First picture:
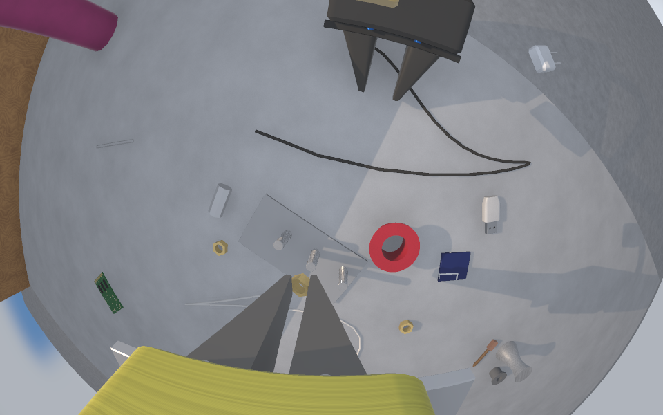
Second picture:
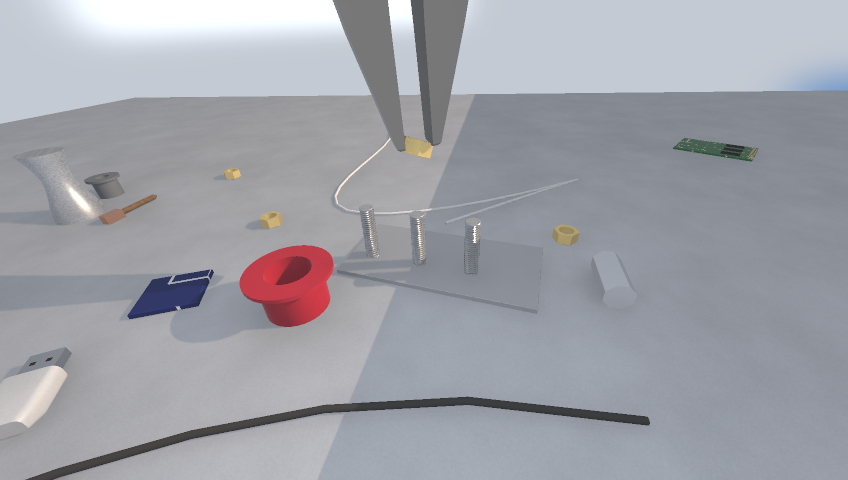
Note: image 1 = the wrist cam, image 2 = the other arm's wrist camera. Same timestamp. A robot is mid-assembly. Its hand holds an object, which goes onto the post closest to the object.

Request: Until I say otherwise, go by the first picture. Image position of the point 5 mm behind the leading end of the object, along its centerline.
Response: (300, 286)
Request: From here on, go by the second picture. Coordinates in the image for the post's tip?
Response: (416, 213)
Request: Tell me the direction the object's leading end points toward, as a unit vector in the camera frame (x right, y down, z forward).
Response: [-0.26, 0.92, 0.29]
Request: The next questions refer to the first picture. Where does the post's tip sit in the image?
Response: (310, 267)
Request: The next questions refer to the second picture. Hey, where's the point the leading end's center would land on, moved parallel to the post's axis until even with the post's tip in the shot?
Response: (418, 217)
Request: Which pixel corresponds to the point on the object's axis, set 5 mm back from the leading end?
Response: (417, 143)
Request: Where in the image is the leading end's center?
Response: (414, 154)
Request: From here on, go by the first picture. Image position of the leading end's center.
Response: (303, 282)
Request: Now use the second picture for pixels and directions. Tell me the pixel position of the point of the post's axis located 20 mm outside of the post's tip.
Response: (414, 177)
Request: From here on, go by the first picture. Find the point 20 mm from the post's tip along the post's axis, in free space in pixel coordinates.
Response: (306, 278)
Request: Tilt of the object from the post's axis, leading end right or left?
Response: Right
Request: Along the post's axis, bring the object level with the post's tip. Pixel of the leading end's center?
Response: (310, 262)
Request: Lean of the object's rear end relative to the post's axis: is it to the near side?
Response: No
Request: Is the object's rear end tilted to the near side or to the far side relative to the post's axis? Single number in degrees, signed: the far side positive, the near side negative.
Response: 17
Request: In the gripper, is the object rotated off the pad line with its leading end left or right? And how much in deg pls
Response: 23 deg right
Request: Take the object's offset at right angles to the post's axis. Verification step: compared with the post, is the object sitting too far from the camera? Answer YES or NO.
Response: NO
